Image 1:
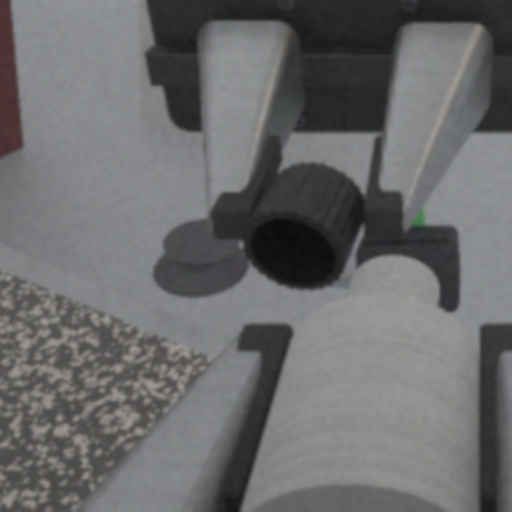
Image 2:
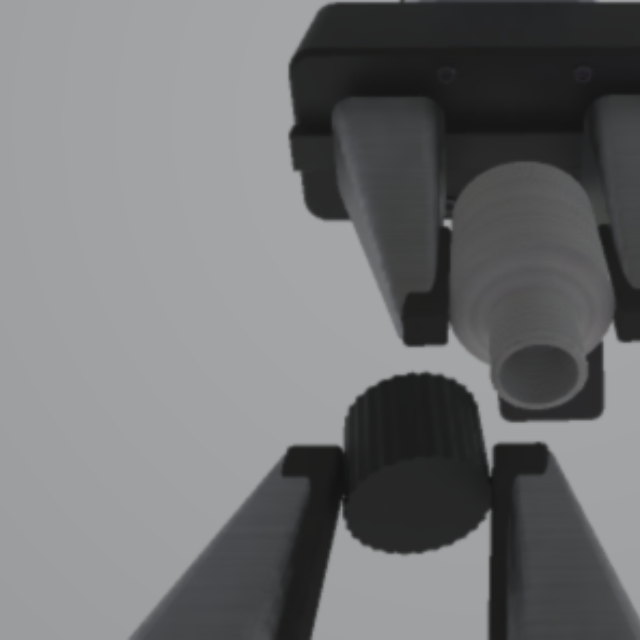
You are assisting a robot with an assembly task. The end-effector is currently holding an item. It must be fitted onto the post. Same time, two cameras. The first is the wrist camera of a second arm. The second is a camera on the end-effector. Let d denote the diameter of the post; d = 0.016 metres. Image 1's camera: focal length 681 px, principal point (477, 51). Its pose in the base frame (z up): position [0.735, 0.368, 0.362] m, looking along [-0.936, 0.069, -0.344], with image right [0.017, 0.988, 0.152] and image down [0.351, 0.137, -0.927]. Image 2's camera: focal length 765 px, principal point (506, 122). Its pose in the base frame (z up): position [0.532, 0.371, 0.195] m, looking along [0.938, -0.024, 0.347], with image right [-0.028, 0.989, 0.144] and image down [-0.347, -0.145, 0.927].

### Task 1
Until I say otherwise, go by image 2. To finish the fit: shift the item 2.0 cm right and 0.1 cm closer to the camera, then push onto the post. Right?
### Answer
No. Tilt the item's tail end 7.7 degrees left, pivoting on its leading end. Then make that move, and guide it straight on.
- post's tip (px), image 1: (395, 287)
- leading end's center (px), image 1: (293, 252)
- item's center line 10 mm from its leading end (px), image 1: (311, 216)
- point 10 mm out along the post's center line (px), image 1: (400, 248)
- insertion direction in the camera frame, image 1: [0.00, 0.45, -0.89]
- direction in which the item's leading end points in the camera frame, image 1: [-0.13, 0.48, -0.87]
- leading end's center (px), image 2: (412, 421)
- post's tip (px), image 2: (539, 375)
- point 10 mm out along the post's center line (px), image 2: (544, 424)
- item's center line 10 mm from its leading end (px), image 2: (417, 477)
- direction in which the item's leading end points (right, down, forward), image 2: [-0.18, -0.47, 0.86]
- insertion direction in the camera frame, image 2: [-0.04, -0.45, 0.89]
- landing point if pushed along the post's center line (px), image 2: (415, 383)
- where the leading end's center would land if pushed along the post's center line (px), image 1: (283, 283)
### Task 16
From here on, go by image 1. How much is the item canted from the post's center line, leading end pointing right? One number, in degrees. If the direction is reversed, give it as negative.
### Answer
-6.9
